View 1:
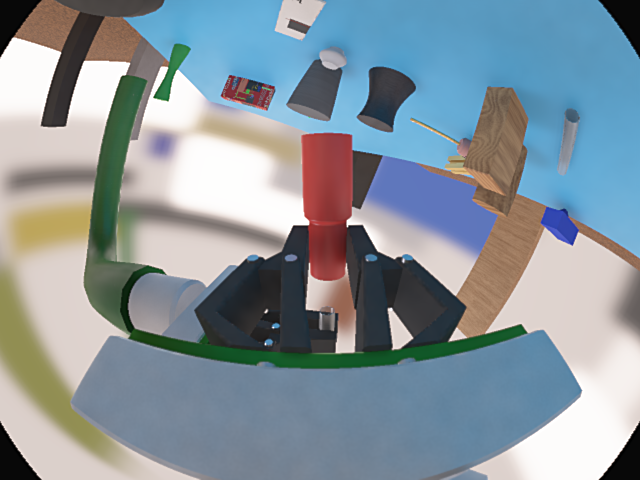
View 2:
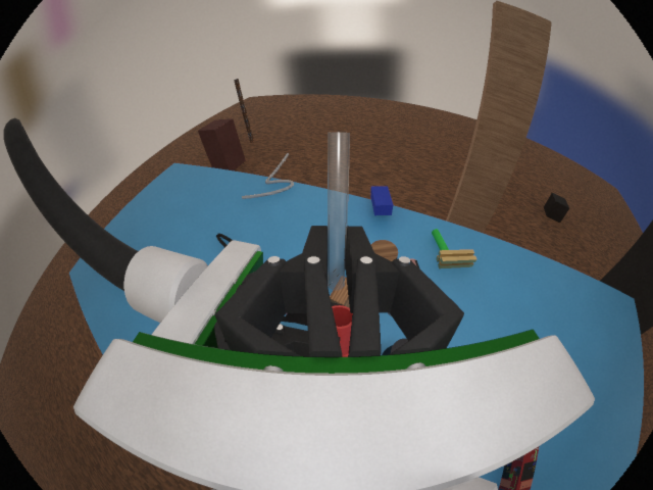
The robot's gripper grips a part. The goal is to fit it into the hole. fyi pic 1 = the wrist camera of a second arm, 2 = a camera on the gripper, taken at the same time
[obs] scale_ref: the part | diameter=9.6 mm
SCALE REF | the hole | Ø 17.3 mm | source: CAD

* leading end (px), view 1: (326, 310)
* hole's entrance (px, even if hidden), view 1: (327, 272)
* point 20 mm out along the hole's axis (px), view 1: (327, 300)
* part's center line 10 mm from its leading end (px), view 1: (326, 322)
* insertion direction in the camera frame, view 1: [-0.01, -0.94, -0.35]
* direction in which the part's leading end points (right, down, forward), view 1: [-0.02, -0.94, -0.35]
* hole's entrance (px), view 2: (339, 316)
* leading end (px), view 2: (335, 284)
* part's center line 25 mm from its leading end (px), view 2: (336, 246)
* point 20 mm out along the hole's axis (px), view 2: (340, 293)
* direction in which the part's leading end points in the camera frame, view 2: [0.00, 0.88, 0.48]
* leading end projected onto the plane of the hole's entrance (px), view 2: (334, 316)
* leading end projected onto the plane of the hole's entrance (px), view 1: (326, 274)

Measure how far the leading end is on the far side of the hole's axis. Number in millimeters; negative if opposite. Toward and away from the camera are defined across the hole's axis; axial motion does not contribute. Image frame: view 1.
-2.8

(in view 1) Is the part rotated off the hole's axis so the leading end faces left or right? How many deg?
0 deg

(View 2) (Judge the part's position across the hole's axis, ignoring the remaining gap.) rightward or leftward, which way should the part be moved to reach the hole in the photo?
rightward

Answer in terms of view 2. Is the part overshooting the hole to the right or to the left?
left
